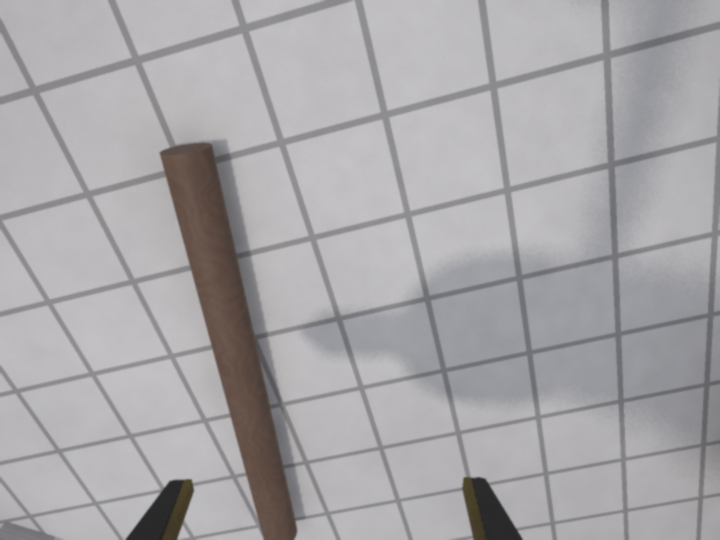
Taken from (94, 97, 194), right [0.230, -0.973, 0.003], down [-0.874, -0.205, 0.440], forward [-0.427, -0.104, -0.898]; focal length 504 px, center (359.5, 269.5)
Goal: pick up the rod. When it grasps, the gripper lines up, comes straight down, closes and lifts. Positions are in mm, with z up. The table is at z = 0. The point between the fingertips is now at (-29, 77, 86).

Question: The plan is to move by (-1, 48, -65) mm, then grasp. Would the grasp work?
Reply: No

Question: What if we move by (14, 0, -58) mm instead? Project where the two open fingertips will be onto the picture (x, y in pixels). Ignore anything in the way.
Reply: (240, 338) and (446, 336)

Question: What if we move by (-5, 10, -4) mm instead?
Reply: (164, 480) and (424, 478)

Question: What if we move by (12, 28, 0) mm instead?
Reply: (98, 438) and (382, 436)
